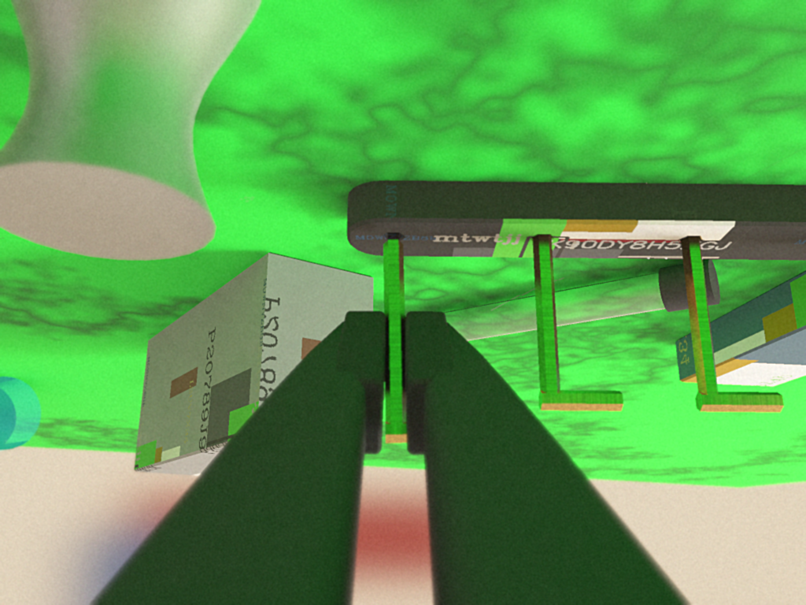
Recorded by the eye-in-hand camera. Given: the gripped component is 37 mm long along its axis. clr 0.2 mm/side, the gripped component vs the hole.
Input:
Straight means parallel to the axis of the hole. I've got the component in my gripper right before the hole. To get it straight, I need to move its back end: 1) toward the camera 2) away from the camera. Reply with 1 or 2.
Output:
2
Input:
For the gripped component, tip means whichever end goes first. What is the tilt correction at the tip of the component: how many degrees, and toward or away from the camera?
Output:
7° toward the camera
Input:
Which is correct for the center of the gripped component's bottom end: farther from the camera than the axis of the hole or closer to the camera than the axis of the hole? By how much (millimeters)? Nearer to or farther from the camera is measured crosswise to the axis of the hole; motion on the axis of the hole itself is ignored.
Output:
4.2 mm closer
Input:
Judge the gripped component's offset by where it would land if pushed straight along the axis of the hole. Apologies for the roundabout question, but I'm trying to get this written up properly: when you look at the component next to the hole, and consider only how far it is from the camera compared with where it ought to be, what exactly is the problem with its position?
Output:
It's too close to the camera
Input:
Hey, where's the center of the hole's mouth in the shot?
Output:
(393, 236)
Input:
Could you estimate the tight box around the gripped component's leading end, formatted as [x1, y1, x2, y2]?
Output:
[383, 238, 402, 247]
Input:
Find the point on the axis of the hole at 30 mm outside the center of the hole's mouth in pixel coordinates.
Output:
(391, 394)
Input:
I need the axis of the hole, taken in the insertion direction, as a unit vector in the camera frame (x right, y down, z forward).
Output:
[0.01, -0.95, 0.30]
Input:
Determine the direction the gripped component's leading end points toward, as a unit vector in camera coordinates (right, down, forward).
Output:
[-0.02, -0.91, 0.42]
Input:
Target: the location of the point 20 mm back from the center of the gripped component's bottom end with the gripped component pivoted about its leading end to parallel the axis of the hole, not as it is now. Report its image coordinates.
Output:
(392, 349)
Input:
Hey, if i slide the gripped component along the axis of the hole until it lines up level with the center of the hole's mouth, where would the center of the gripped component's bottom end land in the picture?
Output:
(393, 227)
